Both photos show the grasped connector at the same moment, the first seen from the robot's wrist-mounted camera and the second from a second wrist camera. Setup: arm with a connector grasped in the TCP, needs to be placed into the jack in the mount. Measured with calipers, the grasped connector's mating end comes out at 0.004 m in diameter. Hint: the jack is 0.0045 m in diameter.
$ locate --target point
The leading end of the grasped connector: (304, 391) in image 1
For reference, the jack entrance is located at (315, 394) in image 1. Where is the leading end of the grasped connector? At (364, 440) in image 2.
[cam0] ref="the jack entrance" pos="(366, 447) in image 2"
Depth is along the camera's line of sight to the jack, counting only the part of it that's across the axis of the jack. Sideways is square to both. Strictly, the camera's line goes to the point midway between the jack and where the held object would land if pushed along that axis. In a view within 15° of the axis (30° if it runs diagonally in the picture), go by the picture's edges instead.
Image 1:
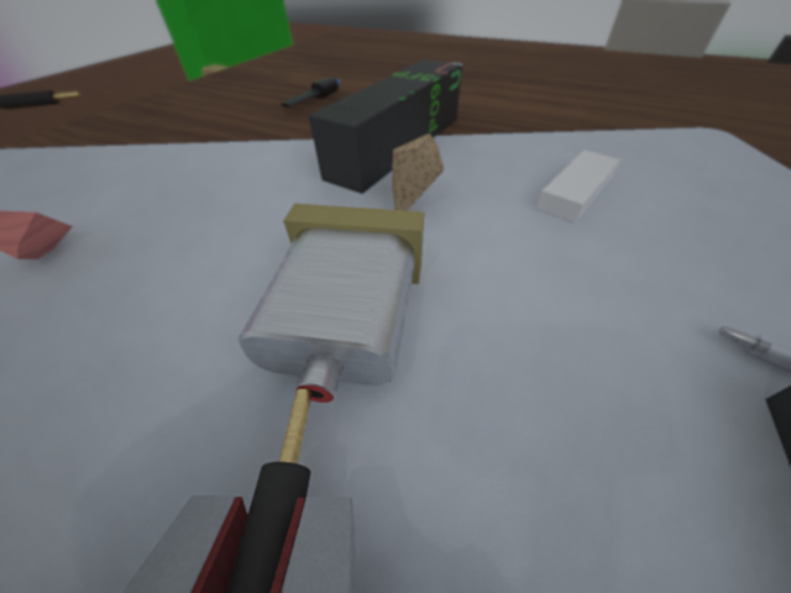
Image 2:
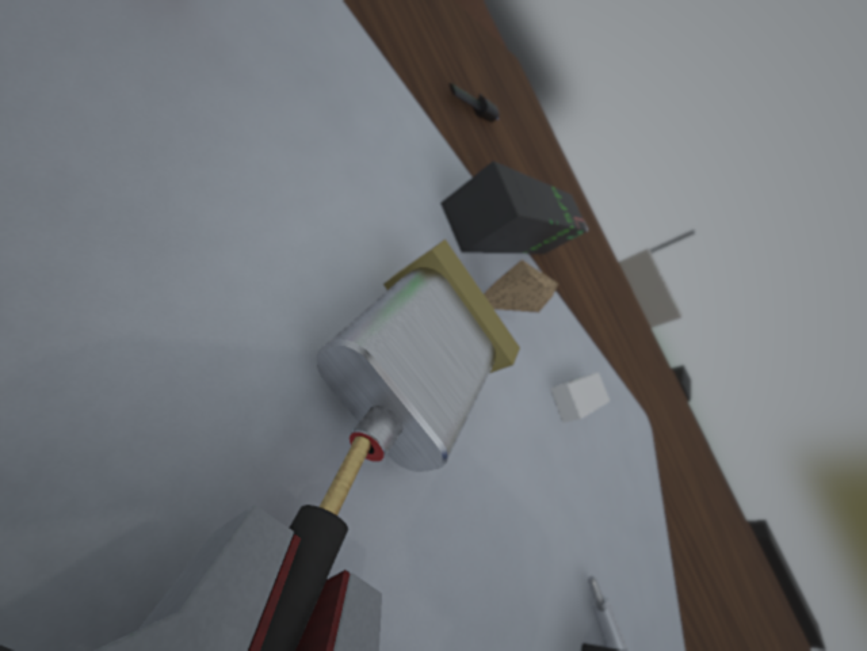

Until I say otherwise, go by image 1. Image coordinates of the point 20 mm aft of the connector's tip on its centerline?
(283, 481)
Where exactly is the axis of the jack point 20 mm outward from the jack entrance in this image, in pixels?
(285, 483)
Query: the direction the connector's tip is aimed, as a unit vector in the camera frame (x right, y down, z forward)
[0.01, -0.70, 0.72]
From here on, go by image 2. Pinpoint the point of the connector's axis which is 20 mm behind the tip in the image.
(318, 530)
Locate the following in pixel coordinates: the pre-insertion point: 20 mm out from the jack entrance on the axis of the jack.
(308, 527)
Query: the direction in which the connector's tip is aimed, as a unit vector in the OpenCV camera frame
[0.27, -0.59, 0.76]
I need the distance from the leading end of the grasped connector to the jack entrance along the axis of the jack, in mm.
0.4
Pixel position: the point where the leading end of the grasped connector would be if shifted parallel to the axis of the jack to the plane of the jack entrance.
(364, 439)
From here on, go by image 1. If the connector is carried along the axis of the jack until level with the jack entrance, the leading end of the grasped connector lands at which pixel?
(305, 389)
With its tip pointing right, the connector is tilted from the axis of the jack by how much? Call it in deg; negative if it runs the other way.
-6.4
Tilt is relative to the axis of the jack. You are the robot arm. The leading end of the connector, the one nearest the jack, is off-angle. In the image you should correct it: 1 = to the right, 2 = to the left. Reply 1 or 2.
1
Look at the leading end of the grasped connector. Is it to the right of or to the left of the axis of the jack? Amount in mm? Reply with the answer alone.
2.6 mm left
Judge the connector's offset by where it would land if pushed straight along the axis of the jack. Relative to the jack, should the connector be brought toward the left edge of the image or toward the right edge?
It should be brought toward the right edge.
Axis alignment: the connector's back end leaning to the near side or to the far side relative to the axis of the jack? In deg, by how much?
6.5 deg to the near side
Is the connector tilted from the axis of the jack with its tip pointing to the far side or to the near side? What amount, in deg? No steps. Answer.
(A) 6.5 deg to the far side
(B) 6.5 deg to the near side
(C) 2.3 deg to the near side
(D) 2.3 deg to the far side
A
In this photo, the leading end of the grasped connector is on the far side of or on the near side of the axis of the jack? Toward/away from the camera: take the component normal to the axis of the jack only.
near side
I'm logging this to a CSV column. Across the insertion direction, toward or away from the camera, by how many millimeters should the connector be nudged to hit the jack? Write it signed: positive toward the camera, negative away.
-0.8
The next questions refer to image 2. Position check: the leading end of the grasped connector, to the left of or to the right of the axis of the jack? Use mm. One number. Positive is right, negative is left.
-1.4
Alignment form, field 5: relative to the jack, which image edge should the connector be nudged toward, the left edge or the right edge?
Right edge
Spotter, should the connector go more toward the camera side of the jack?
No
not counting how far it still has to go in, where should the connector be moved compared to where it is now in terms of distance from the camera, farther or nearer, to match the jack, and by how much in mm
farther, 2.4 mm
